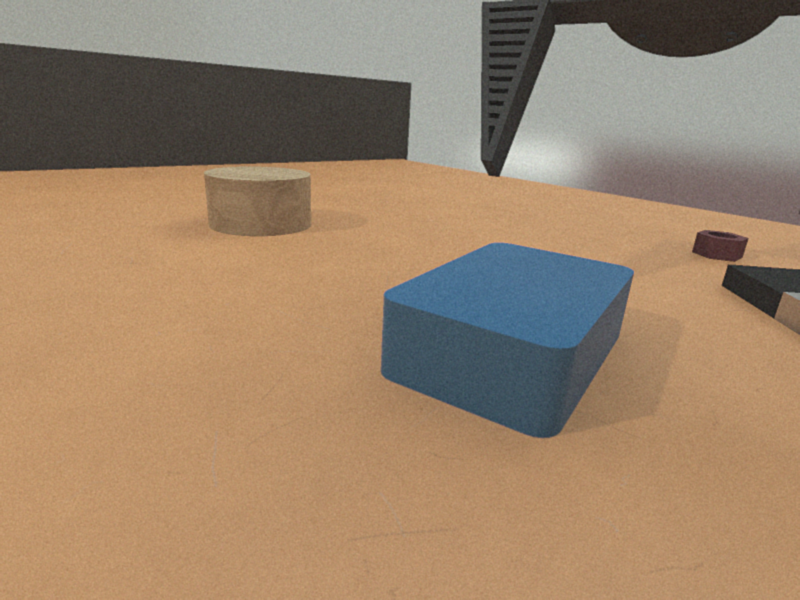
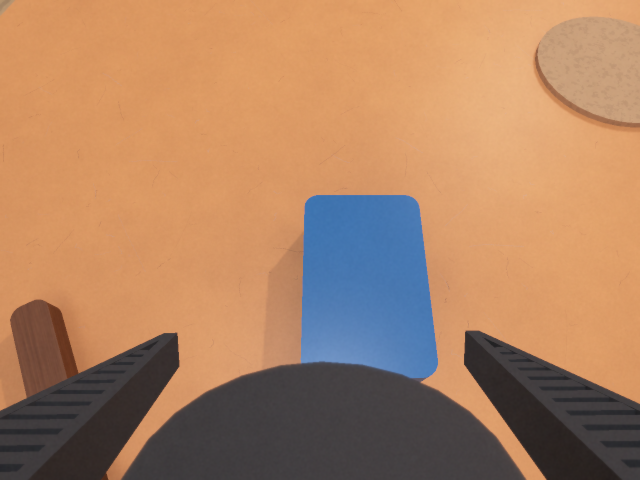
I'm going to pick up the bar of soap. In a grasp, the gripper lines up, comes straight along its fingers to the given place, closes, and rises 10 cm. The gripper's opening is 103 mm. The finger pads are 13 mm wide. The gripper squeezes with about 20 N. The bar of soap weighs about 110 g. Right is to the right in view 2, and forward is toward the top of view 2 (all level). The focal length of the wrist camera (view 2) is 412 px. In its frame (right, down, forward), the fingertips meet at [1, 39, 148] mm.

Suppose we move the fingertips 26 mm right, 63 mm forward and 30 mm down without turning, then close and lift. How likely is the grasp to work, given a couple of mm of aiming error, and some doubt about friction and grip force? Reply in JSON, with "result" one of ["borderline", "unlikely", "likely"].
{"result": "likely"}
